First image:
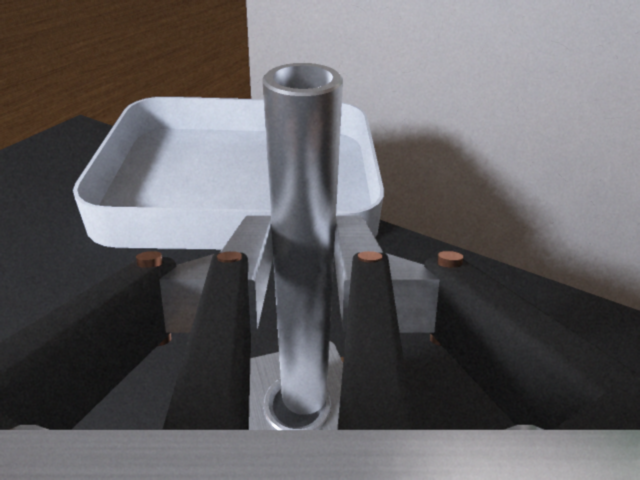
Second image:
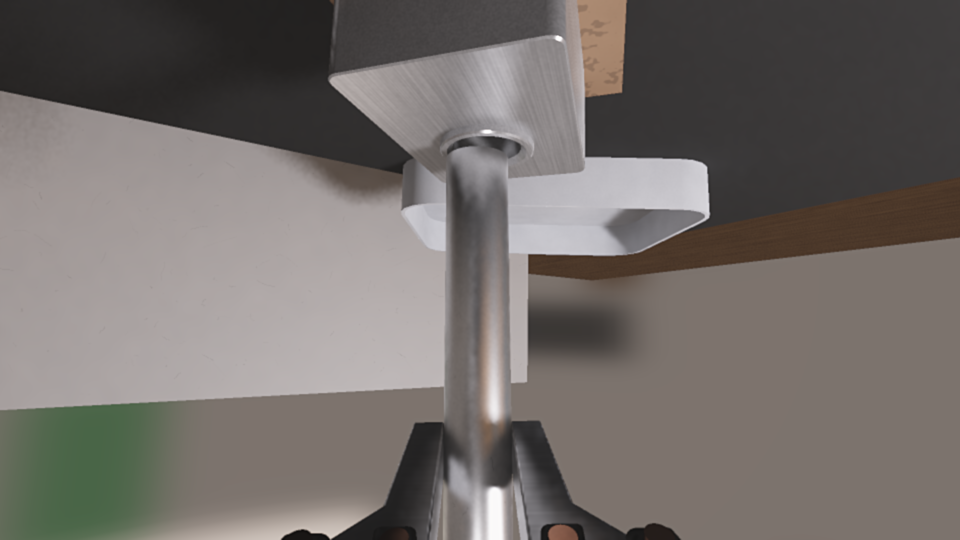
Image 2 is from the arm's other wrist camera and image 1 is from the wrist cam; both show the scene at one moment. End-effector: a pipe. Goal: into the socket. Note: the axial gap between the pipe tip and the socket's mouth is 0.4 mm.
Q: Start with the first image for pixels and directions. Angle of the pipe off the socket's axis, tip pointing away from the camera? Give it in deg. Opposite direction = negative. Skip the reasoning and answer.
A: 0.8
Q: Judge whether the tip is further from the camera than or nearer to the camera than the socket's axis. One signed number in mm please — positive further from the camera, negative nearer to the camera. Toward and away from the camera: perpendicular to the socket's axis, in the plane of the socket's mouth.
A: 3.2
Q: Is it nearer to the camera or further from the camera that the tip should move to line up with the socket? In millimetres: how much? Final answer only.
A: 3.2 mm nearer
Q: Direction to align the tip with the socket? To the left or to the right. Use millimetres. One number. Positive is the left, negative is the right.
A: 2.4
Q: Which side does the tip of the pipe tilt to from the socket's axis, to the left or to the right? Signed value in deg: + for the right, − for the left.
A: 1.5
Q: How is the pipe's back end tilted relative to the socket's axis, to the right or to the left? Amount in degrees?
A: 1.5 deg left
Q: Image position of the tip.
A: [304, 393]
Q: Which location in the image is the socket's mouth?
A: [297, 402]
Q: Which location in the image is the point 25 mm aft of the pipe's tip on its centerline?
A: [304, 351]
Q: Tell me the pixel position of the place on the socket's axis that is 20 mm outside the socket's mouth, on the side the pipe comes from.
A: [298, 368]
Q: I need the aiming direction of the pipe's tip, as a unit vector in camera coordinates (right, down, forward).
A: [-0.01, 0.75, 0.66]
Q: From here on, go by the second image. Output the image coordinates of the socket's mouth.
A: [486, 153]
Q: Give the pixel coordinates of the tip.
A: [477, 159]
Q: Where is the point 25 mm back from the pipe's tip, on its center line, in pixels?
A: [477, 252]
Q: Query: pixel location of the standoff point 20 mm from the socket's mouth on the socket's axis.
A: [485, 229]
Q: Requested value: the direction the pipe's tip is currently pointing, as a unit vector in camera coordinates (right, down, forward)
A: [0.00, -0.99, 0.15]
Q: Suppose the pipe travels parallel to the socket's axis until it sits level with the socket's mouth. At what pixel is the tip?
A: [477, 158]
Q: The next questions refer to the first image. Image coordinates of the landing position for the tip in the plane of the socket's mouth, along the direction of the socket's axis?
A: [304, 394]
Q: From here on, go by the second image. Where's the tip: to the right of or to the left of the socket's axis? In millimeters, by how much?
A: 2.5 mm left
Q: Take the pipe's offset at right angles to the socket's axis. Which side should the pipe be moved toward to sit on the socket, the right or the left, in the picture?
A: right
